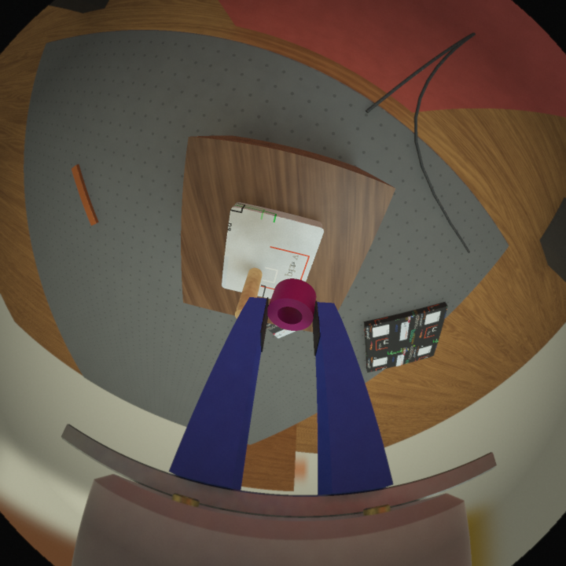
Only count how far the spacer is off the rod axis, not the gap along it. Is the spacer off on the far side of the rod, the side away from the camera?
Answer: No

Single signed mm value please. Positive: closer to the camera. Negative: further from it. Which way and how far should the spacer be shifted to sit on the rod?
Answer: -25

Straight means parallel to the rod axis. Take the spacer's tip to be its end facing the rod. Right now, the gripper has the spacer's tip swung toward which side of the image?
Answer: Right

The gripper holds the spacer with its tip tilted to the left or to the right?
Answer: The tip is tilted to the right.

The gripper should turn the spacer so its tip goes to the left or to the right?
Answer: So the tip goes to the left.

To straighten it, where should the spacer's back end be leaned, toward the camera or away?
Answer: It should be leaned toward the camera.

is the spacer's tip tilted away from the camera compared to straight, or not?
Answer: no

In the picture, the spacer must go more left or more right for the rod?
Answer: More left

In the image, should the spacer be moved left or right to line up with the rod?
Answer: Left

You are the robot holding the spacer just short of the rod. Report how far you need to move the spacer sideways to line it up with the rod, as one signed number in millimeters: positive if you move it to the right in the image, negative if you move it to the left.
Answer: -24 mm
